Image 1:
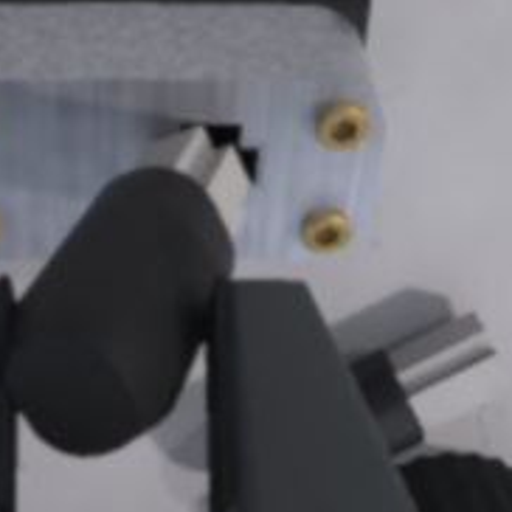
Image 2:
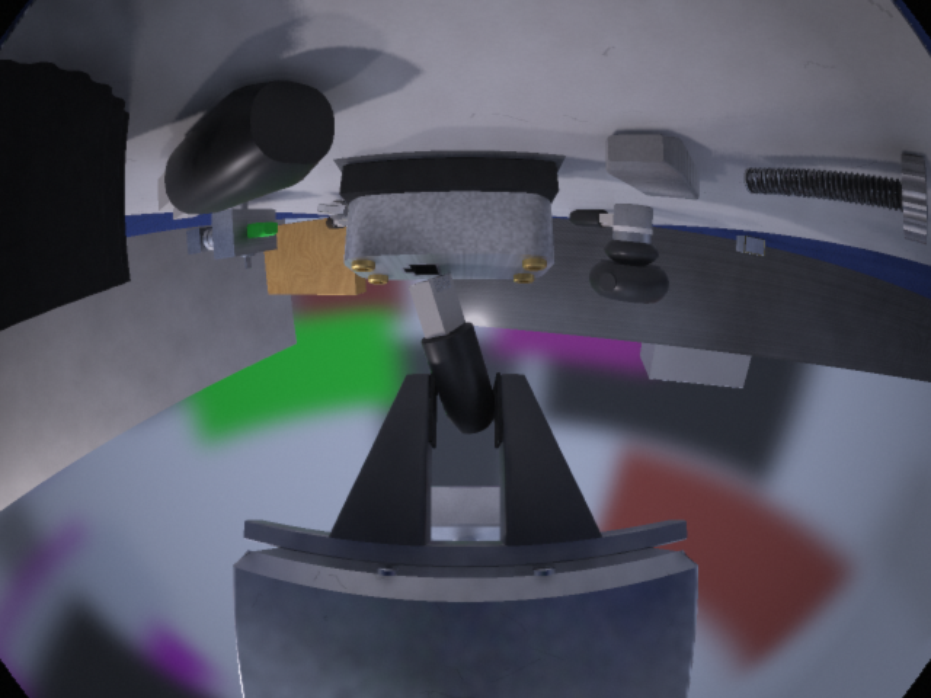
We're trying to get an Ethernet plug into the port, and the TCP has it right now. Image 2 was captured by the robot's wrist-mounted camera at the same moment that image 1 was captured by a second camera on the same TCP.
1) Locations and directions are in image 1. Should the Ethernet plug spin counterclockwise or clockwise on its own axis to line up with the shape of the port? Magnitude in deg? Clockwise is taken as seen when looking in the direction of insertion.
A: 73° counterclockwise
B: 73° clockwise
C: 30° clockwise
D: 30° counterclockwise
C
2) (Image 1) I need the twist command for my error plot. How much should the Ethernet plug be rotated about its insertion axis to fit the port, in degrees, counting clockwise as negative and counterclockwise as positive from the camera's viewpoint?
-30°
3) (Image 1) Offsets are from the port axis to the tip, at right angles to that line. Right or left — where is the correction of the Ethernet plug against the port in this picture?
Right
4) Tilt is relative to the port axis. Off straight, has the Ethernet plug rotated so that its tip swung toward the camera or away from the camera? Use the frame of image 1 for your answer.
Away from the camera
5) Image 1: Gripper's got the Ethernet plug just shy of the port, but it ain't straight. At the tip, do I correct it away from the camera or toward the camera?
Toward
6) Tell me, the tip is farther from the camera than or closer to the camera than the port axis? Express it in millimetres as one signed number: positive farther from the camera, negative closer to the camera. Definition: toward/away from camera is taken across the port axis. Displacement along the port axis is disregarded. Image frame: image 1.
0
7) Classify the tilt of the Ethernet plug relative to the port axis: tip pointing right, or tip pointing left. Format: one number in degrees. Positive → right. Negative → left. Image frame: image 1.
15
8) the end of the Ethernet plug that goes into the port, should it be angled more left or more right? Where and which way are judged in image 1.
left
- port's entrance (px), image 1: x=208, y=165
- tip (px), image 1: x=197, y=179
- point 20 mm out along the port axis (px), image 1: x=221, y=289
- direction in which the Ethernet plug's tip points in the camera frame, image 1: [0.29, -0.40, 0.87]
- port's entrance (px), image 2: x=424, y=269
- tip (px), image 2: x=430, y=279
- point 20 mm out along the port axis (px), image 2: x=424, y=343
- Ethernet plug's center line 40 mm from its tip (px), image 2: x=472, y=410
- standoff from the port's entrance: 3 mm
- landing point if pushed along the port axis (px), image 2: x=430, y=269
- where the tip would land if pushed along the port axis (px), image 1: x=196, y=165
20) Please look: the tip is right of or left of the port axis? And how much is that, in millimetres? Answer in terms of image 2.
right, 1 mm
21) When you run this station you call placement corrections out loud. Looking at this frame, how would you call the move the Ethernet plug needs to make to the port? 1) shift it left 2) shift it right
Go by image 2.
1
